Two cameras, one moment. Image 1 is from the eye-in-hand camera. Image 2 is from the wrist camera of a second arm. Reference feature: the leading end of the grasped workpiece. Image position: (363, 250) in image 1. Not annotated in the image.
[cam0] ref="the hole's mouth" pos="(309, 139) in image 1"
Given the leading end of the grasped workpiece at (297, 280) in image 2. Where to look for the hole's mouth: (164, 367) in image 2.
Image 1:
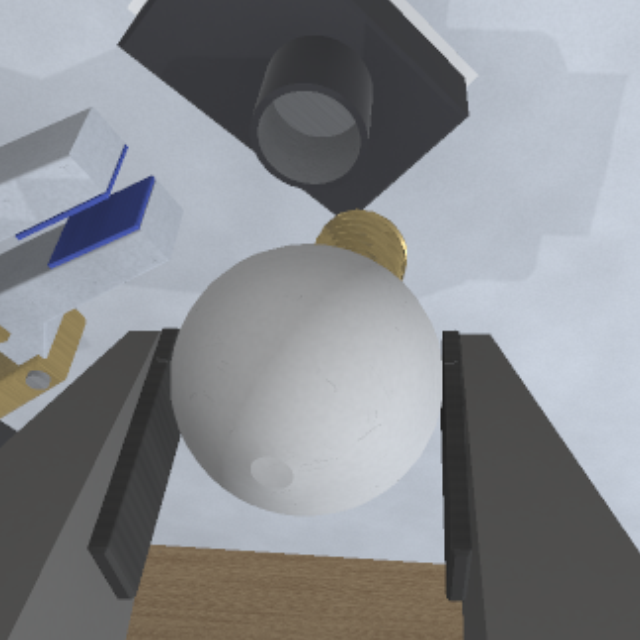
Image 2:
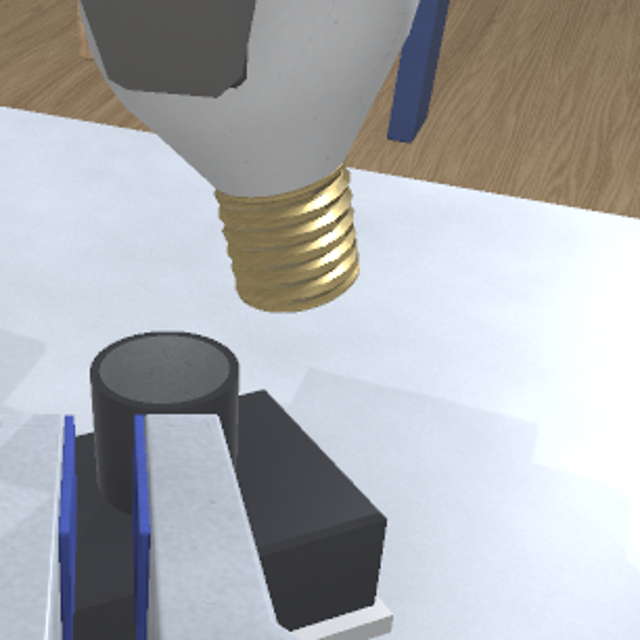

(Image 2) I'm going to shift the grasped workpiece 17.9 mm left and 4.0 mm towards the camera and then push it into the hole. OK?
No. Tilt the grasped workpiece's back end 12° right and 4° away from the camera, pivoting on its leading end. Then make that move, and push it straight in.
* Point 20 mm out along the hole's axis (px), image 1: (296, 204)
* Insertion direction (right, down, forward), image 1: [0.00, -0.72, 0.69]
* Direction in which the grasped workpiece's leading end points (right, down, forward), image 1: [0.14, -0.58, 0.80]
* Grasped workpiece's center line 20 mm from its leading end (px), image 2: (273, 139)
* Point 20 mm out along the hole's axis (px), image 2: (161, 233)
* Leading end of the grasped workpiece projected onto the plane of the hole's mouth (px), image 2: (292, 354)
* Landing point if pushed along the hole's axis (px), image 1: (366, 213)
